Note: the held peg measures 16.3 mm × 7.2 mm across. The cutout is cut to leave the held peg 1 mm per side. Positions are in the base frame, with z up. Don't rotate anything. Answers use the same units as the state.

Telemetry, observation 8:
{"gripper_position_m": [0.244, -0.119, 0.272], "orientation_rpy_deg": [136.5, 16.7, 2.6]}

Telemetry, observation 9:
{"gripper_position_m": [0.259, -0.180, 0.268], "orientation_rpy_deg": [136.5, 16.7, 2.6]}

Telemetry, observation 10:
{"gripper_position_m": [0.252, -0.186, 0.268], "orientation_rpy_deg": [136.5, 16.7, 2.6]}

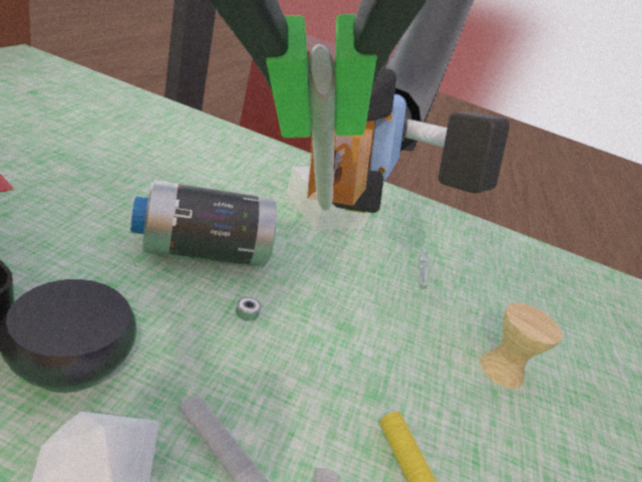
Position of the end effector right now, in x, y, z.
[0.252, -0.186, 0.268]
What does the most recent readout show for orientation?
[136.5, 16.7, 2.6]
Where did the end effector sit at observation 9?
[0.259, -0.180, 0.268]
